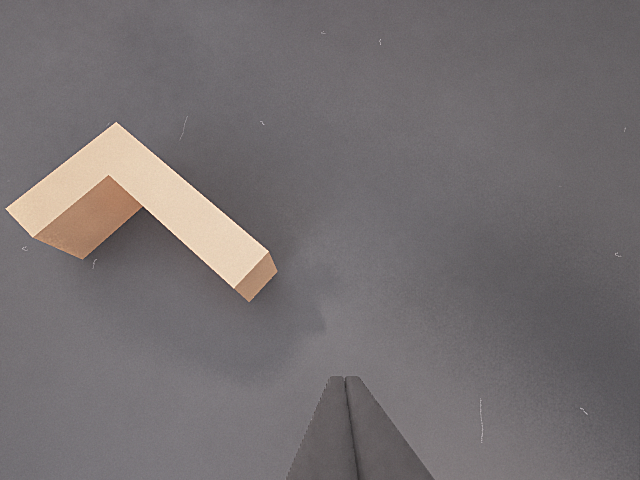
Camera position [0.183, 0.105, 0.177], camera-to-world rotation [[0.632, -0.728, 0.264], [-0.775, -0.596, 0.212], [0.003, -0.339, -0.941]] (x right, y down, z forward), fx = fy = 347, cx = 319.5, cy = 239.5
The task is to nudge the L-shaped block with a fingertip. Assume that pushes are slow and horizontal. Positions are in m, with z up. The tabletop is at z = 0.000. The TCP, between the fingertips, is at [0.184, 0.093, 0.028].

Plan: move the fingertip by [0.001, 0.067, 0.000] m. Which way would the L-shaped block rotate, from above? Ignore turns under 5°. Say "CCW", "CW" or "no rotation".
no rotation
